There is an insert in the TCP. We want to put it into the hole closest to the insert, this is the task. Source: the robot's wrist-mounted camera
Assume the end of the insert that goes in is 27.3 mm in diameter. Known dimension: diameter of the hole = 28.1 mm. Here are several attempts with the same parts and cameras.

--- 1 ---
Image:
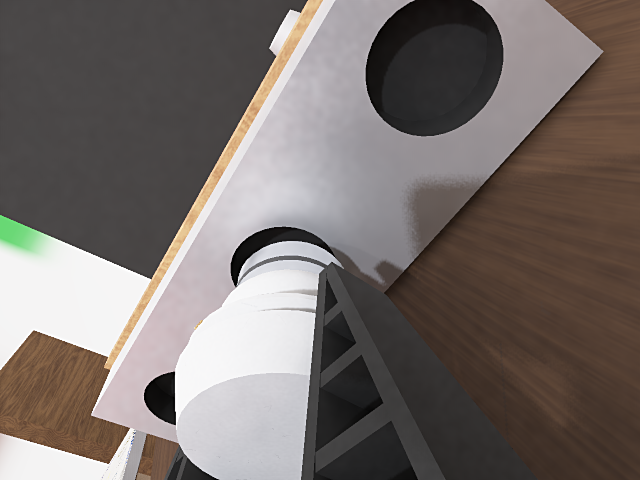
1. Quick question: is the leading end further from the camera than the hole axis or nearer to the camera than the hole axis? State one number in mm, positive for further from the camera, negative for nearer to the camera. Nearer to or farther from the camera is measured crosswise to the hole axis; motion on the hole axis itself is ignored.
-1.3

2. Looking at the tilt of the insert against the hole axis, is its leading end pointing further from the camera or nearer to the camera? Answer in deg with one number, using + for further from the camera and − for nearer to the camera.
-2

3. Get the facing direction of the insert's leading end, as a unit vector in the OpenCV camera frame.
[0.00, -0.58, 0.81]

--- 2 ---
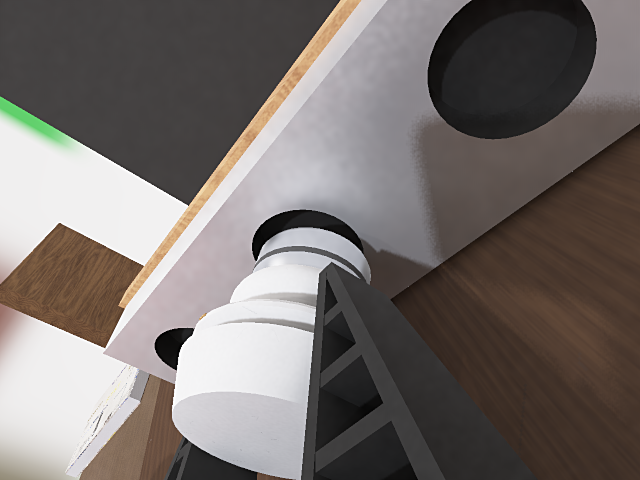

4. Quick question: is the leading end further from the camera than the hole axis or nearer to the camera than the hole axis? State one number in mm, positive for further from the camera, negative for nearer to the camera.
-0.7

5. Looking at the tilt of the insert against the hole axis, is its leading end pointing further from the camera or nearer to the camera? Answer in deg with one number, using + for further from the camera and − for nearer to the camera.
-4

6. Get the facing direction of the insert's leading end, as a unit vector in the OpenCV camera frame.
[0.18, -0.71, 0.69]
